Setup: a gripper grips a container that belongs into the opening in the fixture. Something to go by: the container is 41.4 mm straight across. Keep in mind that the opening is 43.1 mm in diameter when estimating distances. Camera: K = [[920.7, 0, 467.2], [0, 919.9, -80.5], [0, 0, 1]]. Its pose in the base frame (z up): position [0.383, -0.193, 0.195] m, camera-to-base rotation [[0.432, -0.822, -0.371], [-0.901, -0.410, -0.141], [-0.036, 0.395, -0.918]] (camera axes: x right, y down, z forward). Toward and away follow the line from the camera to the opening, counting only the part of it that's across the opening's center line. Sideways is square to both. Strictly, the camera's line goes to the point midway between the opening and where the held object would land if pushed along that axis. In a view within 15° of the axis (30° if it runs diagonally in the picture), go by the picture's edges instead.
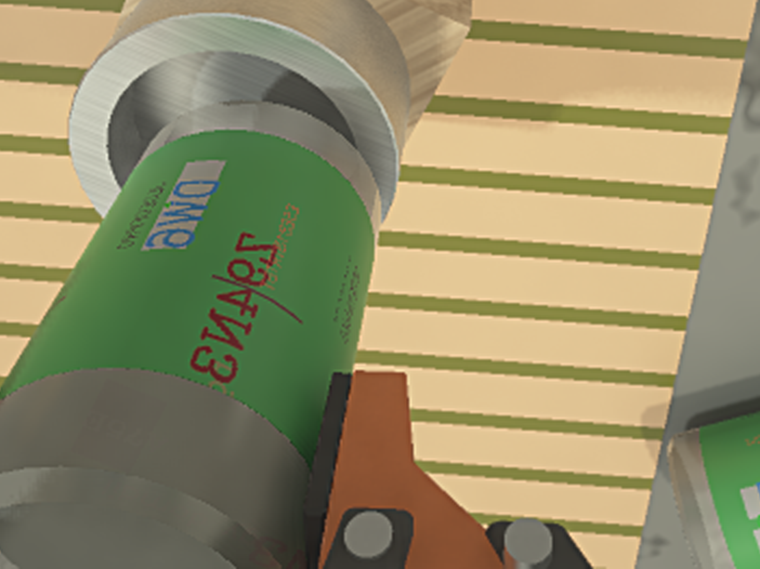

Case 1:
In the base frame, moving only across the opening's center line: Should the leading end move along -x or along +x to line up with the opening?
+x
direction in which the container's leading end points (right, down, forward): [0.04, -0.37, 0.93]

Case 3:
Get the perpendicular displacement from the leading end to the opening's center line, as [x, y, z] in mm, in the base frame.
[2.8, 7.0, 0.0]
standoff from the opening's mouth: 3 mm

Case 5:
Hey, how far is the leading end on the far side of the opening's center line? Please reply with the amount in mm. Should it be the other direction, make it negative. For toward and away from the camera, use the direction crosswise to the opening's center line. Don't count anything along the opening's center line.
3

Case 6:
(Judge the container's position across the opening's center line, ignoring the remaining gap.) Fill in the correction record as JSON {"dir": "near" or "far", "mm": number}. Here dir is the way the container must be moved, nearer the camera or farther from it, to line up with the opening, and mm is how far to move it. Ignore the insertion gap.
{"dir": "near", "mm": 3}
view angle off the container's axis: 41°
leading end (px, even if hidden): (261, 198)
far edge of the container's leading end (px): (229, 277)
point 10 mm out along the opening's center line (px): (216, 199)
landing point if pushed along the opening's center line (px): (265, 186)
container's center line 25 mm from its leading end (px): (218, 310)
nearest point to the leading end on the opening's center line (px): (228, 171)

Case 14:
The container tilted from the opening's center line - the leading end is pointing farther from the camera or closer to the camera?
farther

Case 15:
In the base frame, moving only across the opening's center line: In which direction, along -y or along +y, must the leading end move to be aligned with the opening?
+y
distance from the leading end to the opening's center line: 8 mm
